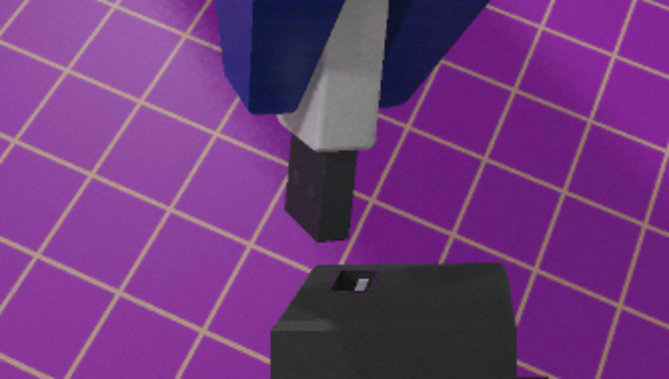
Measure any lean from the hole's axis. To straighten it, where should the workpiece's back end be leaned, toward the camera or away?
It should be leaned away from the camera.

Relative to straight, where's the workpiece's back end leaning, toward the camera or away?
It's leaning toward the camera.

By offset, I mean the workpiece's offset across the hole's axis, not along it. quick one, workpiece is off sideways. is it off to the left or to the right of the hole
to the left

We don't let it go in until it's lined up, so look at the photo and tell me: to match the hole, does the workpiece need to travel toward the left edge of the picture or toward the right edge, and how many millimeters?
Toward the right edge, 5.3 mm

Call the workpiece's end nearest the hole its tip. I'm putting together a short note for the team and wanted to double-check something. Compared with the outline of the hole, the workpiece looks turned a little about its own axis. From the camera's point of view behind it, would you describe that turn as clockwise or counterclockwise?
Counterclockwise

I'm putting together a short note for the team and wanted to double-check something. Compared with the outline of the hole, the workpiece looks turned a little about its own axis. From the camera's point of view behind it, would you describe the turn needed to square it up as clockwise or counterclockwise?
Clockwise

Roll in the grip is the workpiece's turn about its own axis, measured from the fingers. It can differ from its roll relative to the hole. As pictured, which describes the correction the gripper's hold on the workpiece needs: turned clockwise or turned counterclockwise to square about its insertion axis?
It needs to be turned counterclockwise.

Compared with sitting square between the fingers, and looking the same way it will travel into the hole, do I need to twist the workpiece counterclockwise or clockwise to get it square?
counterclockwise

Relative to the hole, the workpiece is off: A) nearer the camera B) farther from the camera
A

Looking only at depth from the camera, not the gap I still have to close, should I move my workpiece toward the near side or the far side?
Toward the far side.

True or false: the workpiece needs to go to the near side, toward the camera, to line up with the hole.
False

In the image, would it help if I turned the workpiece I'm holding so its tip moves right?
Yes

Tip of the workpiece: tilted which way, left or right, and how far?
5° to the left

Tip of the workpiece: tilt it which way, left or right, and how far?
5° to the right
